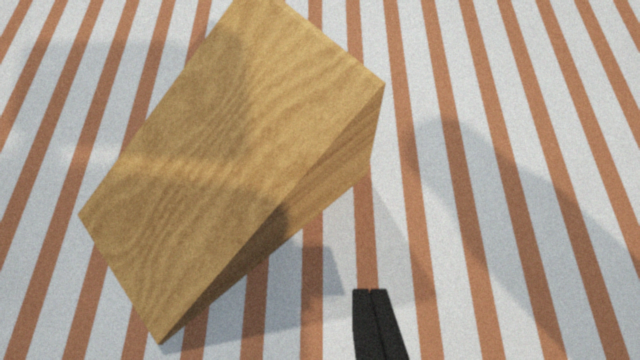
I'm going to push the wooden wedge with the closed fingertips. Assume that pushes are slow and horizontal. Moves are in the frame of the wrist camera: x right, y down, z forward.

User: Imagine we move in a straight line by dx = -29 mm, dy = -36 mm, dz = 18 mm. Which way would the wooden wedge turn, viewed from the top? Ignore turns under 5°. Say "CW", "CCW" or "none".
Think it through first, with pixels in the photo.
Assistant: The push goes from (369, 310) to (261, 166).
In the photo, it goes mostly up.
The center of mass is at (246, 151). Projected to the push's height, it's at (245, 147).
The push's line passes through the center of mass.
Pushing up, through the center of mass, slides it with almost no turn.
Answer: none
